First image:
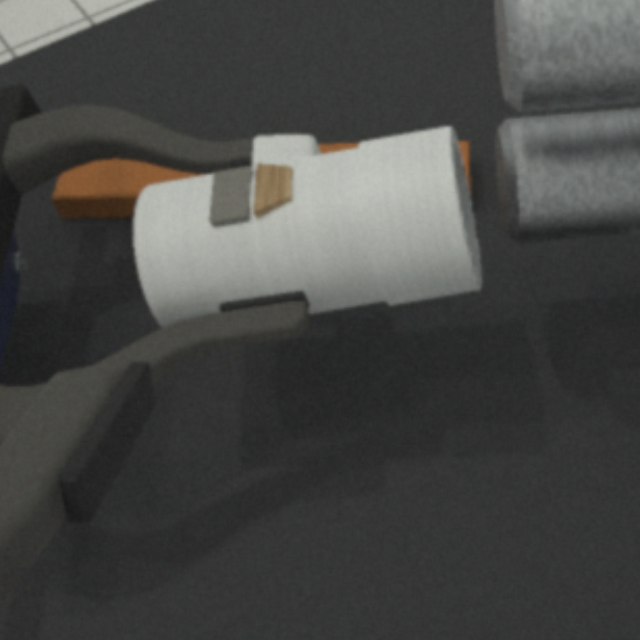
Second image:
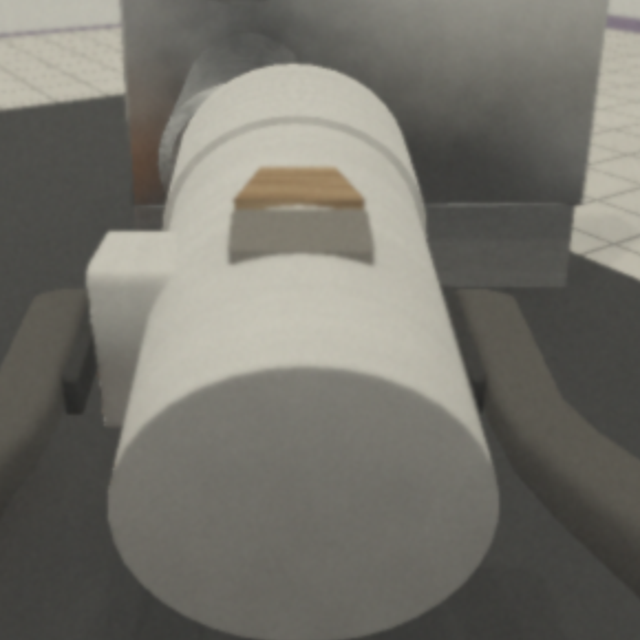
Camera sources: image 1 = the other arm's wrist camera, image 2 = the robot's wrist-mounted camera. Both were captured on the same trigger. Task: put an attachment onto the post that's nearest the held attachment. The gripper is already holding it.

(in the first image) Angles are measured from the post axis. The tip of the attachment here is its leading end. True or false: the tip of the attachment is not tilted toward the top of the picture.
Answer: False

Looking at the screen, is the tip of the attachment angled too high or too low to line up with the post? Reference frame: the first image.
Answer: Too high

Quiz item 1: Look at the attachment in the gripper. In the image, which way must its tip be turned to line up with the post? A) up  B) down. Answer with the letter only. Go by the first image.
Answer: B

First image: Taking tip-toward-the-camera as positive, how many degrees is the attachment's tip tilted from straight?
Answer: 7 degrees

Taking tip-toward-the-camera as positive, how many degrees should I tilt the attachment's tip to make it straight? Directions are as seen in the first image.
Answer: -7 degrees

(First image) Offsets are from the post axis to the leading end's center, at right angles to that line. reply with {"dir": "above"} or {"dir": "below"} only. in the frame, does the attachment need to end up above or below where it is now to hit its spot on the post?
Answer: {"dir": "above"}

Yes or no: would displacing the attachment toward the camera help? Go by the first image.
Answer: No
